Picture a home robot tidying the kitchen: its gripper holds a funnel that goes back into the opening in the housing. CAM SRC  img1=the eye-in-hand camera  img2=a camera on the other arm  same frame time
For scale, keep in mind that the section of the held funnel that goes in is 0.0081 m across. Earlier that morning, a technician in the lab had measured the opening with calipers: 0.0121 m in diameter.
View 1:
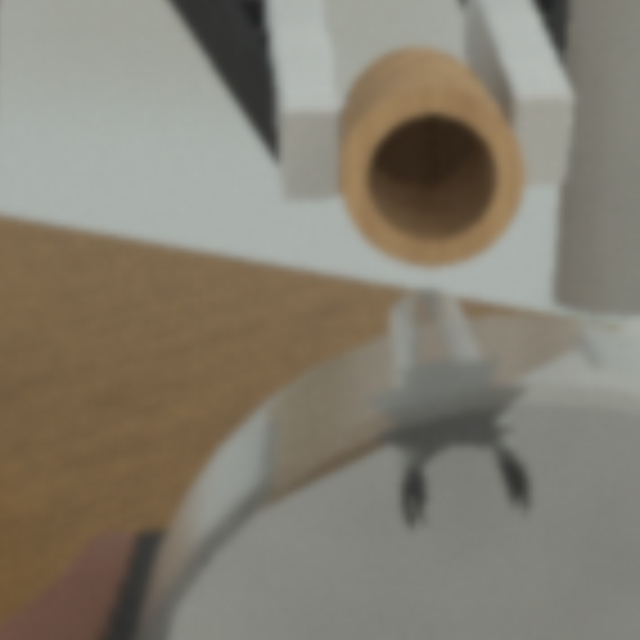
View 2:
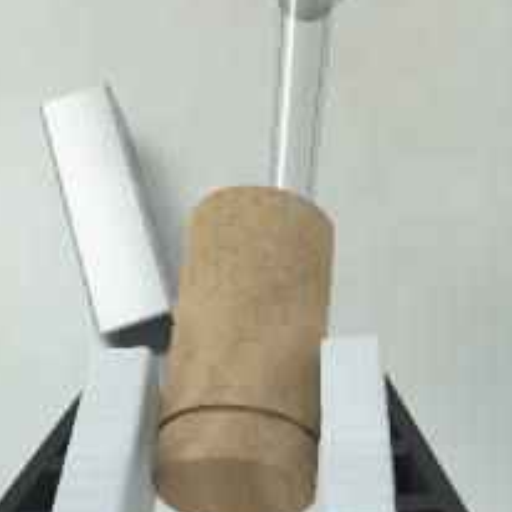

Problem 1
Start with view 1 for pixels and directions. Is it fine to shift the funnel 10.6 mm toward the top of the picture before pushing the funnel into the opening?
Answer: Yes. It's already straight, so go ahead.
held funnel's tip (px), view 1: [426, 324]
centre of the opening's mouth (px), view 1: [432, 177]
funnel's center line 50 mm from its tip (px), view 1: [486, 588]
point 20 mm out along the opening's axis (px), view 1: [446, 226]
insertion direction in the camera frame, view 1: [0.00, -0.15, 0.99]
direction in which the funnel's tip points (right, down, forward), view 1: [-0.01, -0.15, 0.99]
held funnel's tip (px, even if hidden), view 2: [288, 209]
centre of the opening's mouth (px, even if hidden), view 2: [261, 231]
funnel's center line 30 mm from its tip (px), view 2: [302, 38]
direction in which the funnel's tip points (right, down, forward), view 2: [-0.04, 0.90, -0.44]
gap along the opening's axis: 11.4 mm
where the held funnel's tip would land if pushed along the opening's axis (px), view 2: [281, 282]
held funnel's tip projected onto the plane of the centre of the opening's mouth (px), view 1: [420, 289]
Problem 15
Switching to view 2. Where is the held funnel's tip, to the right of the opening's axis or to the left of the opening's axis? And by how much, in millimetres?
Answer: right, 3.0 mm
